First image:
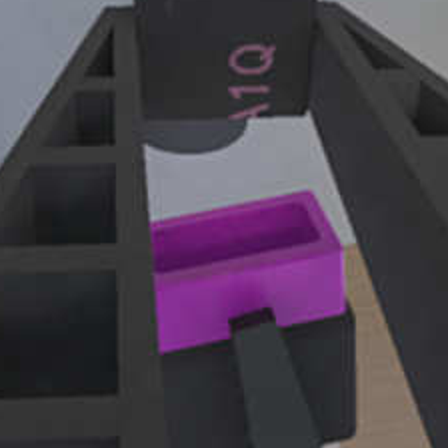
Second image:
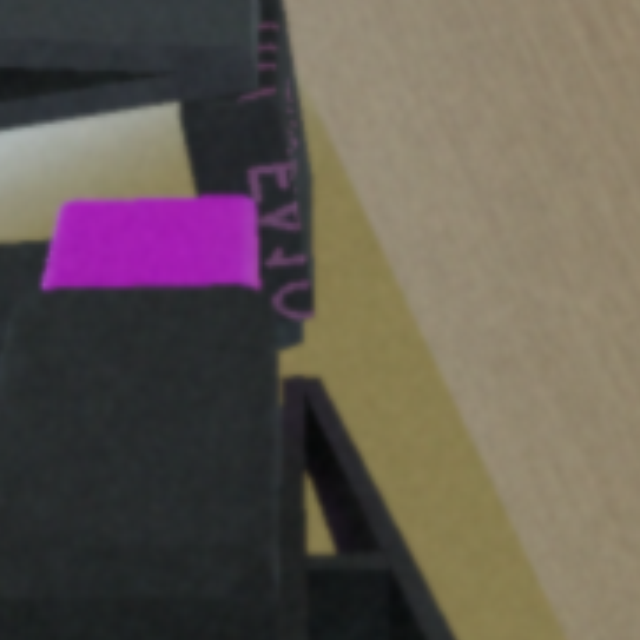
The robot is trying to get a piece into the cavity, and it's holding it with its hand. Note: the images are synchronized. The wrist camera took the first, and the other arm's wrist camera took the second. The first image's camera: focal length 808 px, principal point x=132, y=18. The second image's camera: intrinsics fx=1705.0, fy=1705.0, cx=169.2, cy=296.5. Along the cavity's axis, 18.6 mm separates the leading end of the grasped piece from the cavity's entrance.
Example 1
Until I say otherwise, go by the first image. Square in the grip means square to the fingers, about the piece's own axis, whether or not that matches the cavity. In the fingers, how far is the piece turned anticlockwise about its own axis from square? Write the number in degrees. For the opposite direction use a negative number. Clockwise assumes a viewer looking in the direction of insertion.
0.0
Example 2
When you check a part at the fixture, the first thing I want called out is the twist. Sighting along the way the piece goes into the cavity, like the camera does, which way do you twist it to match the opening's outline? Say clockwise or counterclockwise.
counterclockwise
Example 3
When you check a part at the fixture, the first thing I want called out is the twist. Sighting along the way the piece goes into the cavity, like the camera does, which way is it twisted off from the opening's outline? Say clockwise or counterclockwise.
clockwise
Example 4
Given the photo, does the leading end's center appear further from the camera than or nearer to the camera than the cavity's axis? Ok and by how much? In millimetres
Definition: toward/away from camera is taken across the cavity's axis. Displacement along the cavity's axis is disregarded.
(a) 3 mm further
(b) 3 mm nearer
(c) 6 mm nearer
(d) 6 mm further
d
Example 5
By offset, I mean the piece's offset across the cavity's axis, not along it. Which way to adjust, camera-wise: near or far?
Near.
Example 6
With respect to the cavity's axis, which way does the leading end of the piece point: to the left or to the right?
Left
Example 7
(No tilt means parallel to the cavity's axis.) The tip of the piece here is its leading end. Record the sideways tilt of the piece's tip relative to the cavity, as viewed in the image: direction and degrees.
Left, 6.7°
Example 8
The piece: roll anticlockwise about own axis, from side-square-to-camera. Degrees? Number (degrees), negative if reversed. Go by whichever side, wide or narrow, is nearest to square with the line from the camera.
+8.2
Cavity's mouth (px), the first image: x=231, y=236
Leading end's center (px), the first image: x=218, y=104
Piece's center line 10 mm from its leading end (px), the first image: x=221, y=40
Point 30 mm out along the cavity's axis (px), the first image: x=212, y=54
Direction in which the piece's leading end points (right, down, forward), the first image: [0.02, 0.90, 0.44]
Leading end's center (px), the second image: x=249, y=220
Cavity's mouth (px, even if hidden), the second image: x=169, y=365
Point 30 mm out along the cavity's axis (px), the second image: x=188, y=167
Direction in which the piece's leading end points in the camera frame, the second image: [-0.05, 0.64, -0.76]
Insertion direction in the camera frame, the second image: [-0.06, 0.55, -0.83]
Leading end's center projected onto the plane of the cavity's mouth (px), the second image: x=245, y=350
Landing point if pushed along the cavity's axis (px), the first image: x=229, y=209
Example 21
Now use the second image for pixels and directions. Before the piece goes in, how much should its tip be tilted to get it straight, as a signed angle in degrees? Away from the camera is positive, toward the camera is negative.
-6.8°
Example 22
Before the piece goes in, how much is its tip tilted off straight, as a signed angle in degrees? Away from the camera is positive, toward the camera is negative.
+6.8°
